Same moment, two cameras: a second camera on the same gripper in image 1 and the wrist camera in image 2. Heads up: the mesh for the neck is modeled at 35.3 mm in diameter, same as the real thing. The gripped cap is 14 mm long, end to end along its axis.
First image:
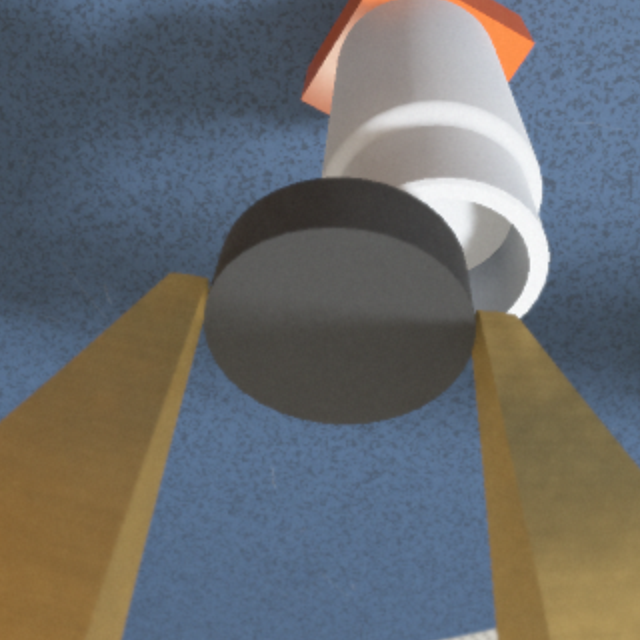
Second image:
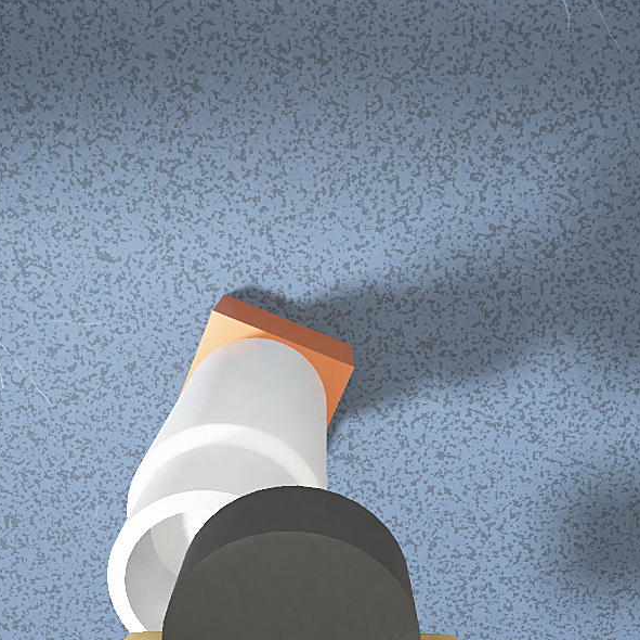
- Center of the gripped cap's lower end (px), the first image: (342, 280)
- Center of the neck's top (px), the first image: (439, 273)
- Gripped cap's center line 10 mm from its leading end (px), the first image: (339, 321)
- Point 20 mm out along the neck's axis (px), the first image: (448, 359)
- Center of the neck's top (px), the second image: (208, 585)
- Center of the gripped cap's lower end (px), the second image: (295, 589)
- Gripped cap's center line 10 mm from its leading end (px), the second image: (292, 630)
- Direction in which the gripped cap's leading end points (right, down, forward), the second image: [0.02, -0.24, 0.97]
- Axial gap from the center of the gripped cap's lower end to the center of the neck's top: 2.7 mm
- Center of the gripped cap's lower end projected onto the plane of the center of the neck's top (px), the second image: (295, 579)
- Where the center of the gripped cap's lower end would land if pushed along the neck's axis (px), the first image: (343, 270)
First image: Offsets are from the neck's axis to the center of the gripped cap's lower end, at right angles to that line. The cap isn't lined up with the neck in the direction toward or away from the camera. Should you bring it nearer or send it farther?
Farther
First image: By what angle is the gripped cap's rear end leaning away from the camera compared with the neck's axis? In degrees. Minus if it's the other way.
0
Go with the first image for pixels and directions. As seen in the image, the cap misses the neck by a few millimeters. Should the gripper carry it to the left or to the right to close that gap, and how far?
To the right, 15.2 mm
